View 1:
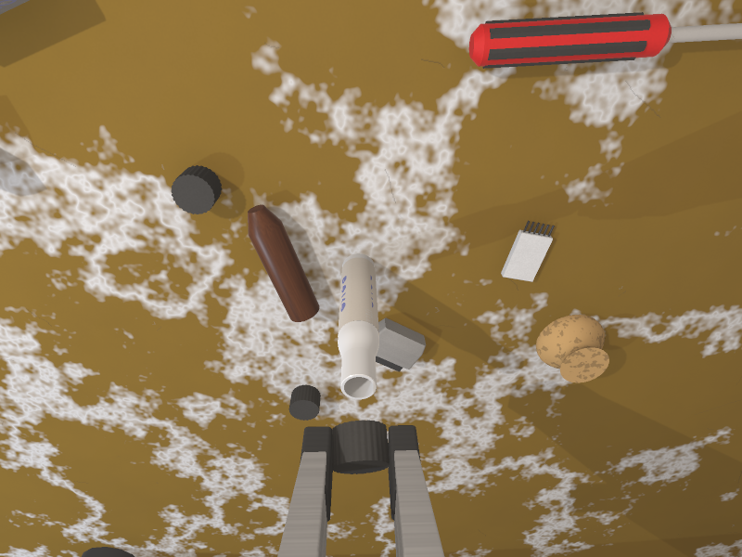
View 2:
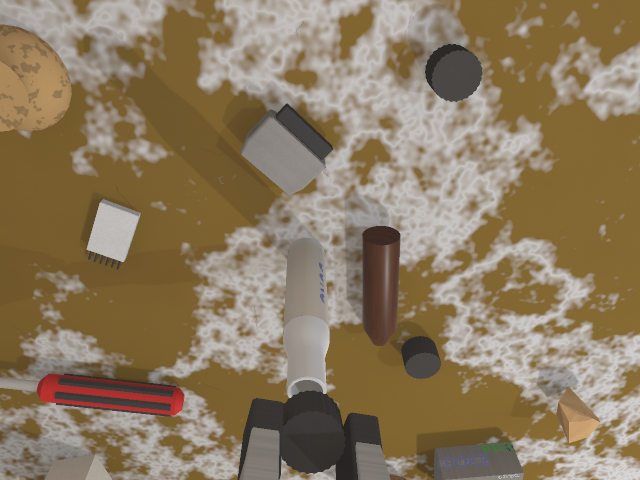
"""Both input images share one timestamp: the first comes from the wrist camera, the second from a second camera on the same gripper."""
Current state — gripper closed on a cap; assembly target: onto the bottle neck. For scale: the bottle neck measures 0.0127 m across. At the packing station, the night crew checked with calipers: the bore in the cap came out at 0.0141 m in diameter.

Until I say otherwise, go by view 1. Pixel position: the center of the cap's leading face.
(359, 429)
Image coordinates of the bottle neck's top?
(358, 387)
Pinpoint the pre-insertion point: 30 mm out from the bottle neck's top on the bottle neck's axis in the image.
(358, 464)
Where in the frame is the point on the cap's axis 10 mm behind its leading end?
(360, 461)
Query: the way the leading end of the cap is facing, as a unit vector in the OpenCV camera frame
[-0.07, -0.81, 0.58]
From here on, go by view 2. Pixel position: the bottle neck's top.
(306, 391)
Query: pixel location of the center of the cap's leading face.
(309, 419)
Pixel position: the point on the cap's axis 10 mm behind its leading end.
(311, 438)
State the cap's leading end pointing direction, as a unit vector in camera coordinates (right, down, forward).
[-0.07, -0.16, 0.99]
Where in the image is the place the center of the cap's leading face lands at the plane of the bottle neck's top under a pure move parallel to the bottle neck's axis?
(309, 382)
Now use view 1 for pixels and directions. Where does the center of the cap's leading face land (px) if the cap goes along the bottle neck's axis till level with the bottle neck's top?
(358, 396)
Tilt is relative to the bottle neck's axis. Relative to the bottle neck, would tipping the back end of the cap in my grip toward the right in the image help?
No
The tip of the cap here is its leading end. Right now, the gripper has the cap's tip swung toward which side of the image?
Left
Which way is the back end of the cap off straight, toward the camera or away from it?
Away from the camera, by 22°.
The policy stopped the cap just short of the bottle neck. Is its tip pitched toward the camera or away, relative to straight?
Its tip is pitched toward the camera.
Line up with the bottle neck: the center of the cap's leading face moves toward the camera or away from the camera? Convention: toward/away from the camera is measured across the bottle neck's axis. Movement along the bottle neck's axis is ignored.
Toward
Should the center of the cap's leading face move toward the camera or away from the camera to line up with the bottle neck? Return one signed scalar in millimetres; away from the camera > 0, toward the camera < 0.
-4
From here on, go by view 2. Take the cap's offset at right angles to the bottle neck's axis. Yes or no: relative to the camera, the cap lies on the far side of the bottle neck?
No
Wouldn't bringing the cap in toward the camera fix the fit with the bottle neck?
No
